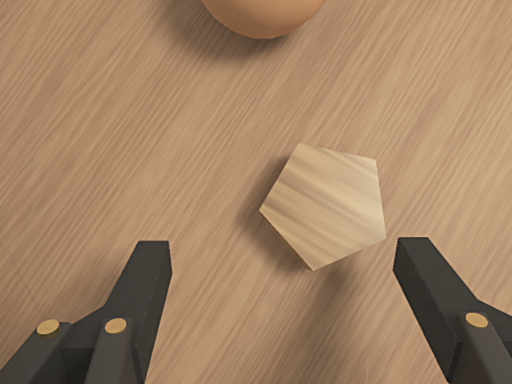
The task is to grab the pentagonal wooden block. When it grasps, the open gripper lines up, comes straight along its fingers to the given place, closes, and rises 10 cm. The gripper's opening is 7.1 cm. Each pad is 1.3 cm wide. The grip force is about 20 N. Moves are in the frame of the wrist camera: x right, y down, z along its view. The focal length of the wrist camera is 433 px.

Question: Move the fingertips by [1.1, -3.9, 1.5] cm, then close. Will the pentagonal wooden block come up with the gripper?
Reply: No.

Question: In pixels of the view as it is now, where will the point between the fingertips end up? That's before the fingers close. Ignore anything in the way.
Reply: [313, 137]

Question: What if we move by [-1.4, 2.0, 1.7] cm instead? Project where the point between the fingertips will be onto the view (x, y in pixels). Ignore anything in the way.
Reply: [241, 306]

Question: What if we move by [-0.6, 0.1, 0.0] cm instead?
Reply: [264, 258]

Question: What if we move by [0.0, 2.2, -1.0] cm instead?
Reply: [285, 335]
